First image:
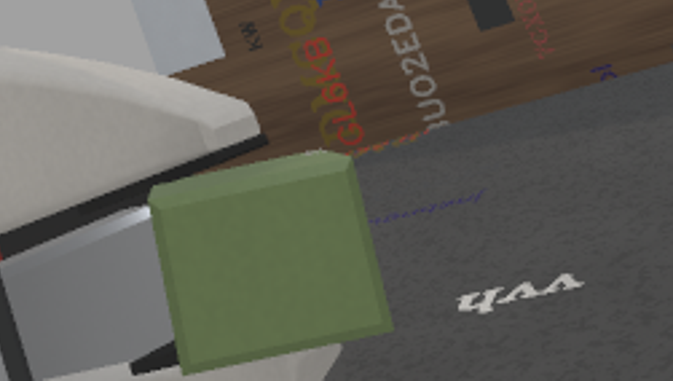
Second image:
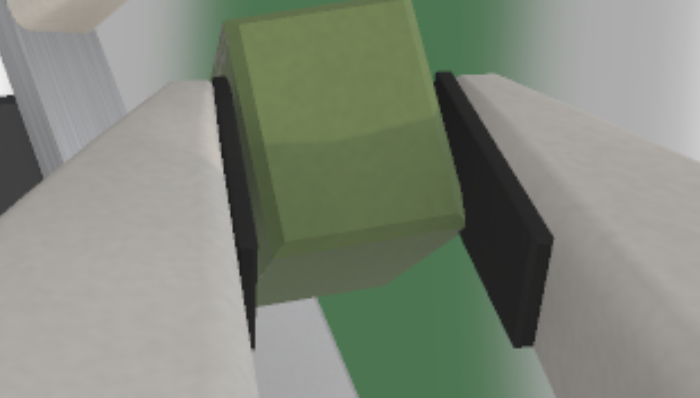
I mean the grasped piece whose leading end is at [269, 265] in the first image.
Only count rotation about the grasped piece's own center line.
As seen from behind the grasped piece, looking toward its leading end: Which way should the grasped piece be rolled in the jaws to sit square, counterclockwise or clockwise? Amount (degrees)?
Clockwise, 9°

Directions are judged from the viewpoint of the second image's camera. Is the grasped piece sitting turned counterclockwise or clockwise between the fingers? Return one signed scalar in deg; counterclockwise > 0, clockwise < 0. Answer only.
9

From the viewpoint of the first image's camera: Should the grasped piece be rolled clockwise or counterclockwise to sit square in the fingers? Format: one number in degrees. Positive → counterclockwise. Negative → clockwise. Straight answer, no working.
9

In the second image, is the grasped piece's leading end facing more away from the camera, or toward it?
Away

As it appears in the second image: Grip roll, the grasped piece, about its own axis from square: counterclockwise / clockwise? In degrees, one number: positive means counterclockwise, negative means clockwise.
9
